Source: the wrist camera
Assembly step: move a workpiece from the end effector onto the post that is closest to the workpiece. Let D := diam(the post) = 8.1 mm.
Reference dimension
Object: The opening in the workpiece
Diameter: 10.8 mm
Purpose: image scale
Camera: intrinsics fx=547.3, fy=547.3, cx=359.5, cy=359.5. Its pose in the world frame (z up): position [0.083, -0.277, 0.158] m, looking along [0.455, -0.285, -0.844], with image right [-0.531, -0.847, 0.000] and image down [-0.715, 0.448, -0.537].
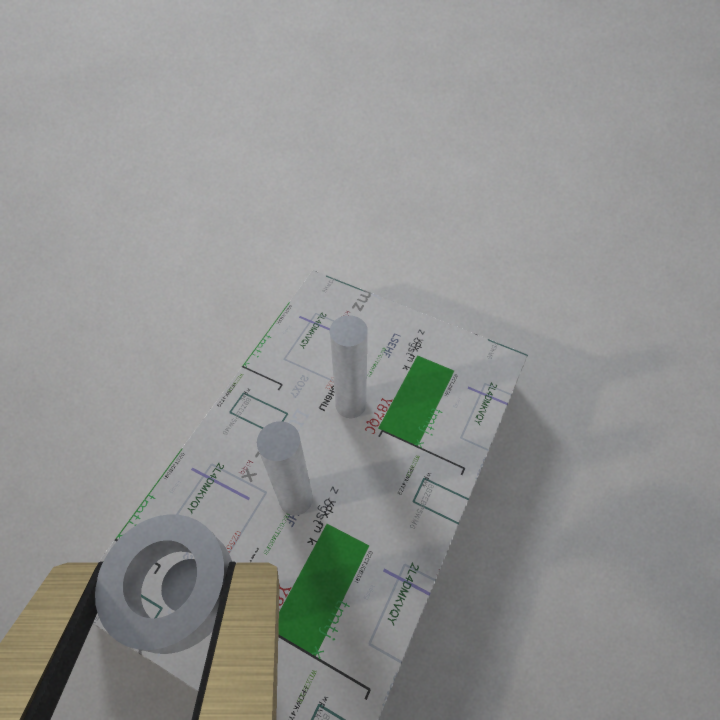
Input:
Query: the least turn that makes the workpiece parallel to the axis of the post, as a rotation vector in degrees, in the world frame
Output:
[2, -1, 0]
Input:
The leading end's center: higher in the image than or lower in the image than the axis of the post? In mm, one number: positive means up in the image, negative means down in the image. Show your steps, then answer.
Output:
Leading end at [175, 586], post at [186, 584]
Gap along the axis ≈ 2.1 mm
Pushed straight on, it lands at [179, 589]
Its miss has a component of 4.7 px down in the image
Scale that way ≈ 6.7 px/mm
Offset = 4.7 / 6.7 = 0.7 mm
So: -0.7
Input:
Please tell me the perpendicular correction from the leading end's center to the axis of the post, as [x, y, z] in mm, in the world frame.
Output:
[0.0, -1.2, 0.0]
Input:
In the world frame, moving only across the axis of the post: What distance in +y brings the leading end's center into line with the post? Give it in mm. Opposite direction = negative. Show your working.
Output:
Move right ≈ 1.0 mm, along [-0.53, -0.85, 0.00]
Move down in the image ≈ -0.7 mm, along [-0.85, 0.53, 0.00]
y: 1.0 × -0.85 + -0.7 × 0.53 = -1.2 mm
So: -1.2
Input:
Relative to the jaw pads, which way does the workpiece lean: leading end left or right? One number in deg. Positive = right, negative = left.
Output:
2
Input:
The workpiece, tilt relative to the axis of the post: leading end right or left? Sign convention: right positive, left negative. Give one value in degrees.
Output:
2
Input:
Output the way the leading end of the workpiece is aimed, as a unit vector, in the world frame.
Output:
[-0.01, -0.03, -1.00]
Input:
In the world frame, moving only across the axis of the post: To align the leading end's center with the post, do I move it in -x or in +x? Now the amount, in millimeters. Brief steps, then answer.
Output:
Move right ≈ 1.0 mm, along [-0.53, -0.85, 0.00]
Move down in the image ≈ -0.7 mm, along [-0.85, 0.53, 0.00]
x: 1.0 × -0.53 + -0.7 × -0.85 = 0.1 mm
So: 0.1 mm +x
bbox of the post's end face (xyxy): [161, 559, 211, 611]
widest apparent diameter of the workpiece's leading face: 134 px
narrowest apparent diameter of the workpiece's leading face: 110 px
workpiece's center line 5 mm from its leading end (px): [165, 580]
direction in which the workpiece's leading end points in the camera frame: [0.03, 0.53, 0.85]
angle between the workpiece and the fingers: 65°
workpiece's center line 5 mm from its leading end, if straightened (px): [166, 580]
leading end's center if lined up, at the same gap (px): [183, 582]
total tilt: 2°
